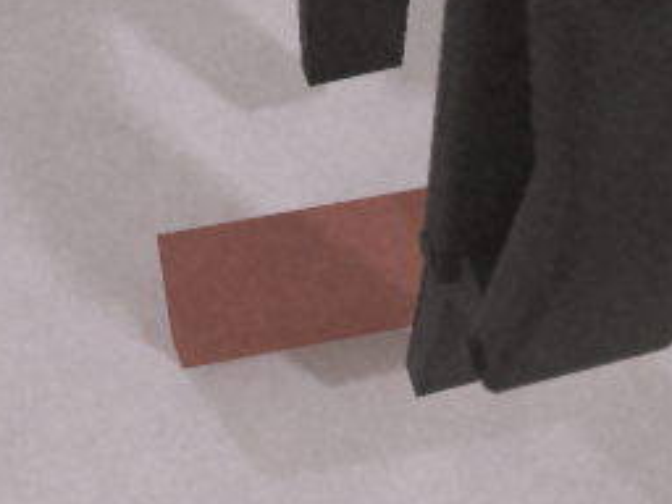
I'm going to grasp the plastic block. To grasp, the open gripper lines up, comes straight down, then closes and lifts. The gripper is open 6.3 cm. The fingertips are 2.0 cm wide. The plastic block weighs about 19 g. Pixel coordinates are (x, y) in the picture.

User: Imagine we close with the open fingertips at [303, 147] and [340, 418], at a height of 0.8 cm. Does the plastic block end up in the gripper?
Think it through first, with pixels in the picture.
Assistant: Way in: clear.
The fingers overlap it by 0.6 cm from their tips.
Width at the pads: 2.4 cm
Once gripped, the pads press on it head-on.
Weight: about 19 g
Center of mass: [324, 274], 0.1 cm horizontally from the middle of where it's gripped
The pads can hold that.
Answer: Yes
